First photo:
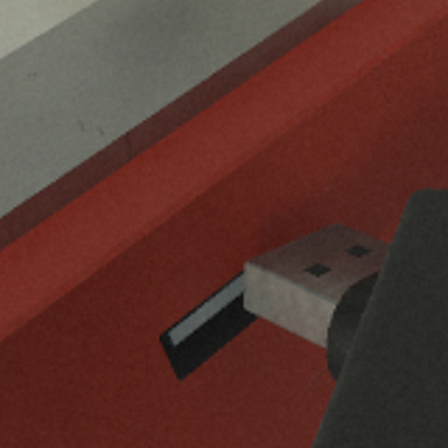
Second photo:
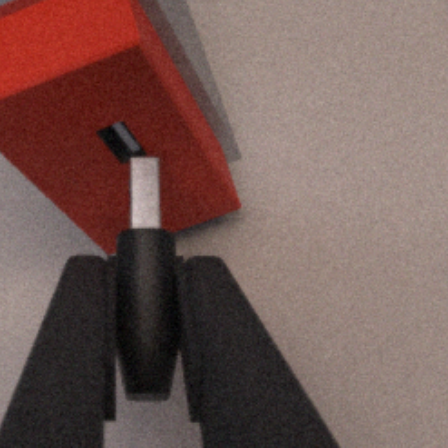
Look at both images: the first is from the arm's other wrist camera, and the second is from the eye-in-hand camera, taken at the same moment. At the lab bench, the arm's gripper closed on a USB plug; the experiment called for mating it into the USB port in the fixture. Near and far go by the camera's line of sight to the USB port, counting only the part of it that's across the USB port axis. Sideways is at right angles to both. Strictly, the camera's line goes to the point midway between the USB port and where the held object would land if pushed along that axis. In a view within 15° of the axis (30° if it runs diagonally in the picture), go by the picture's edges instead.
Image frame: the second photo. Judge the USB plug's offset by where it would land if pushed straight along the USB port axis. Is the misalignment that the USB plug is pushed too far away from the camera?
Yes
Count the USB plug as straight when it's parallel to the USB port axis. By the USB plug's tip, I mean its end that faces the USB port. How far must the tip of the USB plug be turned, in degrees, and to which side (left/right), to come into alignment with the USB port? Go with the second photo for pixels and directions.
12.6 degrees, left
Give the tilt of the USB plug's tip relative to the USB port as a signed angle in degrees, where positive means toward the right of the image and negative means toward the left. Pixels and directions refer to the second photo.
+12.6°
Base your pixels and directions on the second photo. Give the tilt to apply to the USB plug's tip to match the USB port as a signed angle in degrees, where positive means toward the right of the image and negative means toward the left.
-12.6°
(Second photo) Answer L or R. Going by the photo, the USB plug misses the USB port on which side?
R
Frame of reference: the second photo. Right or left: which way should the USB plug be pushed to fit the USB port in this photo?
It should be pushed to the left.
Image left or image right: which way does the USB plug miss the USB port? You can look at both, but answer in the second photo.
Image right
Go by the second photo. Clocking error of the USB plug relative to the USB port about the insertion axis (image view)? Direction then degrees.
CW 19.8 deg
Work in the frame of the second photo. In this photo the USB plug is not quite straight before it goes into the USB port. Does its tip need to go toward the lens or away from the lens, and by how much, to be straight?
Away from the lens, 8.7°
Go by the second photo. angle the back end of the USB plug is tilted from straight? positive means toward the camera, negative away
-8.7°
